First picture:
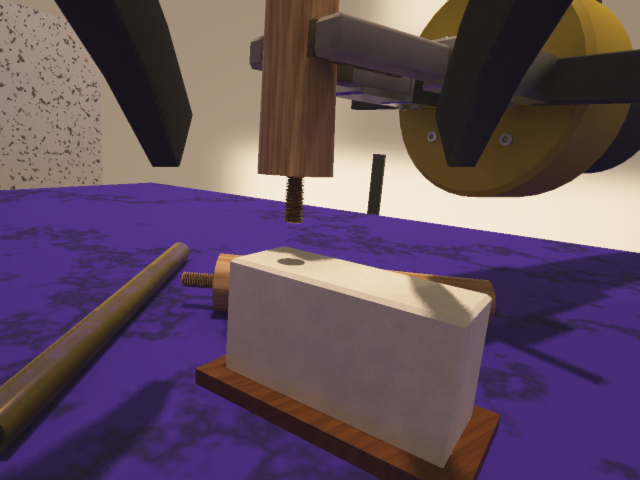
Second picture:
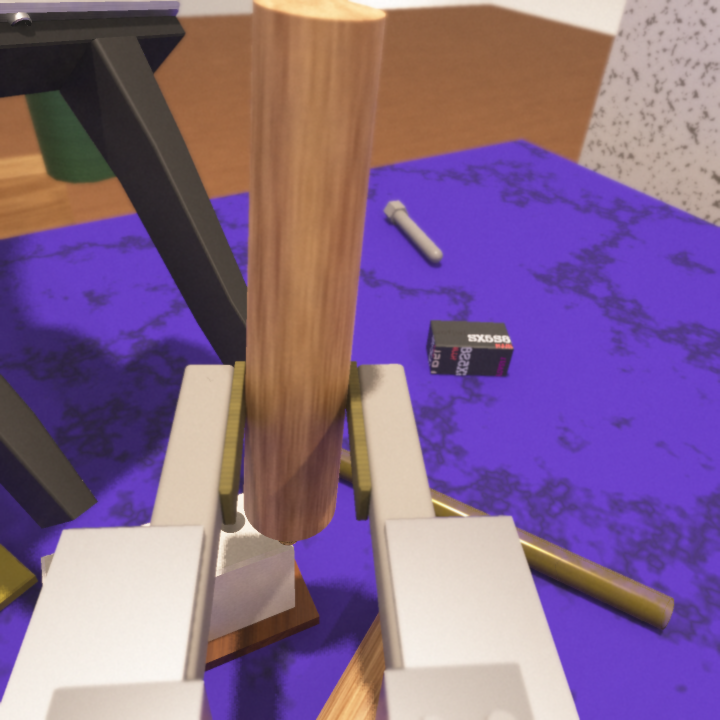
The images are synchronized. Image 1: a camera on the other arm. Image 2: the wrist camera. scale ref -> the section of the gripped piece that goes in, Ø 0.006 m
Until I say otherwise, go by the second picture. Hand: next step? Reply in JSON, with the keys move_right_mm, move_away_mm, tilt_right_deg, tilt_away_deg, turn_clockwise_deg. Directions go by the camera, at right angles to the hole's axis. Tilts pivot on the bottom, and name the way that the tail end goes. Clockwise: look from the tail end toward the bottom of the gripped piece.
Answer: {"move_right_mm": -14.3, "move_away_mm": 11.8, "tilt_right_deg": -3, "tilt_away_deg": 0, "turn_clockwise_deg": 0}
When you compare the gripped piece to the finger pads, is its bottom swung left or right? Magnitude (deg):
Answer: 3° left
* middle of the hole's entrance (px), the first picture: (291, 261)
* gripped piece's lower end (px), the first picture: (293, 222)
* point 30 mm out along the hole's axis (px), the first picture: (299, 144)
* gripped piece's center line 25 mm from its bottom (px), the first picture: (297, 136)
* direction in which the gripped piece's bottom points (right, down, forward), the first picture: [-0.05, 0.98, 0.17]
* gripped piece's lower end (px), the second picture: (288, 536)
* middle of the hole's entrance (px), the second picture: (231, 521)
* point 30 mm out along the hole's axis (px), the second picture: (222, 446)
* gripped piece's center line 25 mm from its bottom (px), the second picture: (292, 471)
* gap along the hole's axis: 7 mm
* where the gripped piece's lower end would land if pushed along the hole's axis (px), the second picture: (288, 552)
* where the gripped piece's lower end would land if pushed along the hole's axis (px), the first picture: (291, 245)
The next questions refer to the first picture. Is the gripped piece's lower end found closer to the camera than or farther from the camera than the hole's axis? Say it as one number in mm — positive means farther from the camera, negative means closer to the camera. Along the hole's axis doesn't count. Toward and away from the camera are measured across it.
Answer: +19
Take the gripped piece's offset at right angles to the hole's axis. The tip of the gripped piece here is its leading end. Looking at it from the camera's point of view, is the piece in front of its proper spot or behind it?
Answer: behind
